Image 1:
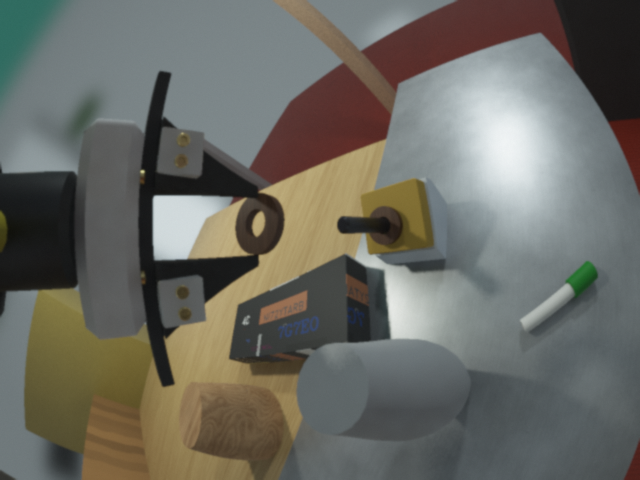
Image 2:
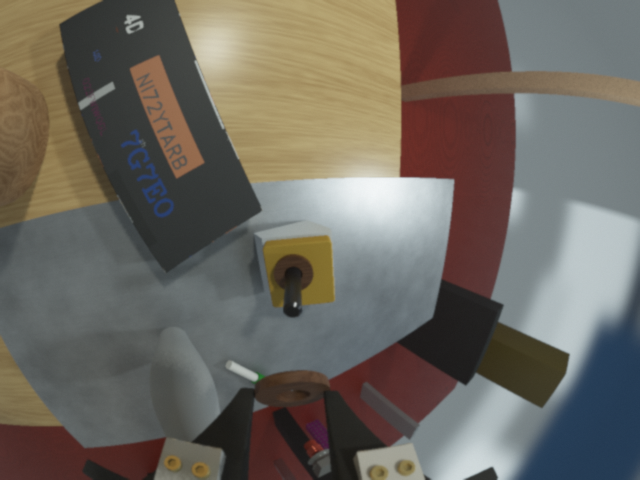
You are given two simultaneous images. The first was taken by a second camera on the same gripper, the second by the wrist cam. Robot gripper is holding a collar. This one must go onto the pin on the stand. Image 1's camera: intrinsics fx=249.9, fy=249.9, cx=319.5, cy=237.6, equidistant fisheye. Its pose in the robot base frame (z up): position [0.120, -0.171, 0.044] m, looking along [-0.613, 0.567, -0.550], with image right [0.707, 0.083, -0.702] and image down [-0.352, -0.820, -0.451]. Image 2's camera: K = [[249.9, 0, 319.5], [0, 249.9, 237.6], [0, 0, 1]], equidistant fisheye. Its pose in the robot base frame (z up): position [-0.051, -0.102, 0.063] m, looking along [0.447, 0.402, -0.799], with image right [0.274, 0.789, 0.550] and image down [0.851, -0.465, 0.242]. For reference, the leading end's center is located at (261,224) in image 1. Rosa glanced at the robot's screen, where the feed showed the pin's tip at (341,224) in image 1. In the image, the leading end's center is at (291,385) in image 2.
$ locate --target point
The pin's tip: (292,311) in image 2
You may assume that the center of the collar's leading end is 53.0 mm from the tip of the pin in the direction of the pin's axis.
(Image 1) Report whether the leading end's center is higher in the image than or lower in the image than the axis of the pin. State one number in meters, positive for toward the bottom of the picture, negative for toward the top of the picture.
0.0001

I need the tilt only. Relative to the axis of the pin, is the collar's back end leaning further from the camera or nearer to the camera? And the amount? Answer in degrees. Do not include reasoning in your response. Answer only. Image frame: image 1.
nearer, 15°

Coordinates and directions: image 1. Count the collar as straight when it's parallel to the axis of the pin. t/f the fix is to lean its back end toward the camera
false

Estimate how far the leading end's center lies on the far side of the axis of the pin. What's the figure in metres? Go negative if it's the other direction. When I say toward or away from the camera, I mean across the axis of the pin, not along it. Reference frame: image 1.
0.0018

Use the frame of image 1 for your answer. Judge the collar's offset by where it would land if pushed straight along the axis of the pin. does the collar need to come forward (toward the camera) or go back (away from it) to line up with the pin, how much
forward, 1.8 mm

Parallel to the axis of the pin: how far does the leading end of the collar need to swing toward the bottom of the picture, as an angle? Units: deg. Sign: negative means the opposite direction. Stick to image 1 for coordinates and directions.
-8
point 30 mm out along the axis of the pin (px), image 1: (302,224)
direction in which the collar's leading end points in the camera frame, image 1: [0.53, 0.10, 0.84]
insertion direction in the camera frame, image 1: [0.74, -0.03, 0.67]
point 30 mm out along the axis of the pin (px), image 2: (291,349)
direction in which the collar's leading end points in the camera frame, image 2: [-0.19, -0.57, 0.80]
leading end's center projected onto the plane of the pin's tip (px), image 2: (292,309)
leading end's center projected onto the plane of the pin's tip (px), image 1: (339,225)

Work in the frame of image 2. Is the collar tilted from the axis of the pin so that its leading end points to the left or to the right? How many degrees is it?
left, 8°

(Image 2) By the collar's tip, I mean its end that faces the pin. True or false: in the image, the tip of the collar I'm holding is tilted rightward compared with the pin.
False
